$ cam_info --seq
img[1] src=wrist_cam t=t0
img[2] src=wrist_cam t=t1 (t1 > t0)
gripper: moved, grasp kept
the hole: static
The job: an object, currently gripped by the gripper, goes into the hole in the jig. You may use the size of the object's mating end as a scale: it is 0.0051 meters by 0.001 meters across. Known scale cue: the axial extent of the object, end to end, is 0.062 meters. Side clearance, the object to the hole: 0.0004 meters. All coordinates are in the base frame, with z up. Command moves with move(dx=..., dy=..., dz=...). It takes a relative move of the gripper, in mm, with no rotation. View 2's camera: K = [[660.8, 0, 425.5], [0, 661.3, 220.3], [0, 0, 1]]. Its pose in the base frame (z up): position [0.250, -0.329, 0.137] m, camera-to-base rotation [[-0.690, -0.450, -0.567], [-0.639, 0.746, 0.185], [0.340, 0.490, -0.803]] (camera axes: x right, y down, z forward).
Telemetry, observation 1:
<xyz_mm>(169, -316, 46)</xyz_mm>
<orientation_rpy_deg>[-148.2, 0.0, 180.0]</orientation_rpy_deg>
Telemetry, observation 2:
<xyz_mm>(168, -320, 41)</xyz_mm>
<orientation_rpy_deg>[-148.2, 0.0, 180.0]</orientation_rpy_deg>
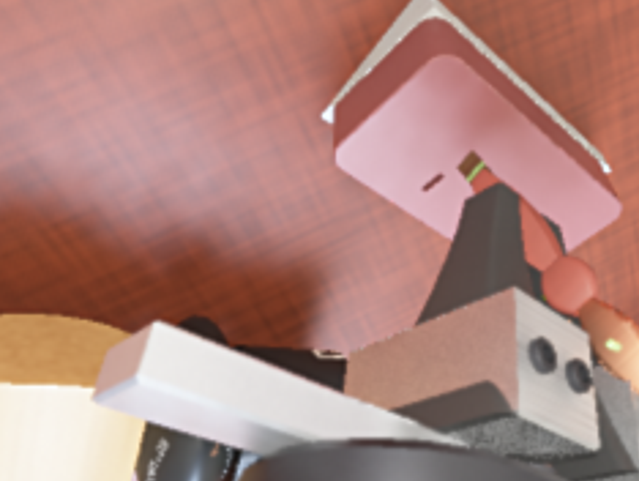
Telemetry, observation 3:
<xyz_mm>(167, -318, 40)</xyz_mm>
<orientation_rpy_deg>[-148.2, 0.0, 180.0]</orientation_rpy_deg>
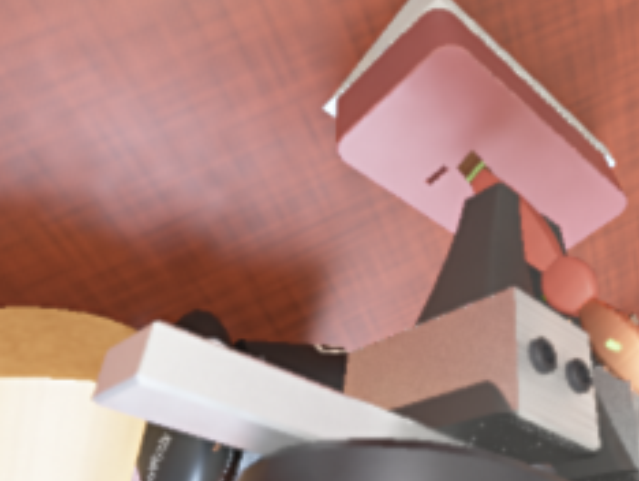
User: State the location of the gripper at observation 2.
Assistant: (168, -320, 41)
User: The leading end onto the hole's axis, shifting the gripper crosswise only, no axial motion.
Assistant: move(dx=0, dy=8, dz=-2)
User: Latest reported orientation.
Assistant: [-148.2, 0.0, 180.0]
